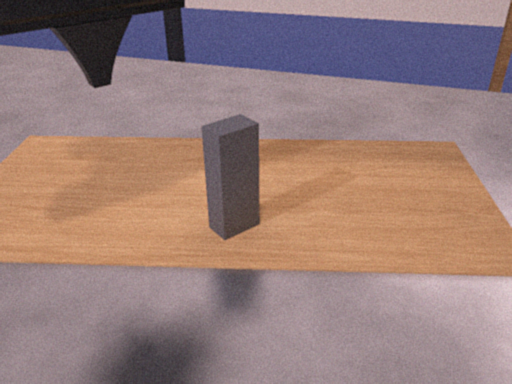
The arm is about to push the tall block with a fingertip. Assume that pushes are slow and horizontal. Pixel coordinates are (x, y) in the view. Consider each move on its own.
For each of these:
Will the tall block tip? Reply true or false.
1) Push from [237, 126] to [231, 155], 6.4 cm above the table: true
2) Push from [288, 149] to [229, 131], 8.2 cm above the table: true
